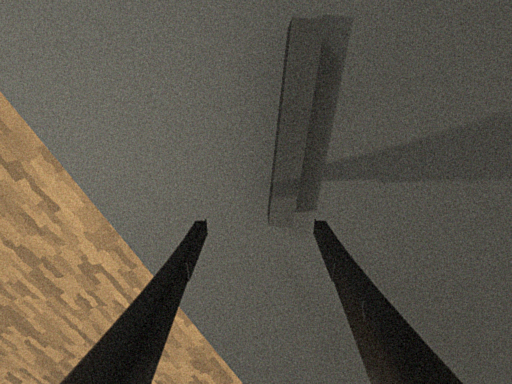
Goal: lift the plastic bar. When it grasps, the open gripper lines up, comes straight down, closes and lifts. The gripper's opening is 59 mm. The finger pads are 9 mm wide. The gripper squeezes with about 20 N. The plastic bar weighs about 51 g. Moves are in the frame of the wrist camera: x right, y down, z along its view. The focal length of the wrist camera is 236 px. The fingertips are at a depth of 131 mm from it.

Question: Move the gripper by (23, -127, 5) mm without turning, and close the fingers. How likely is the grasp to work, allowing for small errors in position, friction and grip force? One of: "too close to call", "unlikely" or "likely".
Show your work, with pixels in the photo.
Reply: Open fingertips: (248, 4) and (352, 2)
Their height above the table: 12 mm
Way in: clear.
Between the pads: nothing. They close 5 mm to the side of it.
Answer: unlikely
